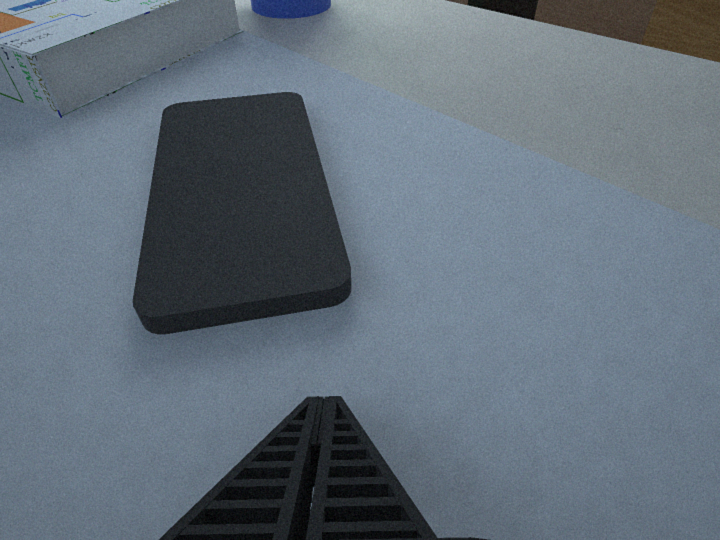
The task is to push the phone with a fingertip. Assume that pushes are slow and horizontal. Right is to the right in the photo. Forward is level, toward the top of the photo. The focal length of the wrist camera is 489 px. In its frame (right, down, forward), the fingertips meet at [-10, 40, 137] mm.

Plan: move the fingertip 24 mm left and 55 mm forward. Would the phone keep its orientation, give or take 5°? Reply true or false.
true

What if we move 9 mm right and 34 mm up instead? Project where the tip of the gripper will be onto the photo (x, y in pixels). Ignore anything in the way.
[356, 340]

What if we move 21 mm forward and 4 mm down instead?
[328, 359]
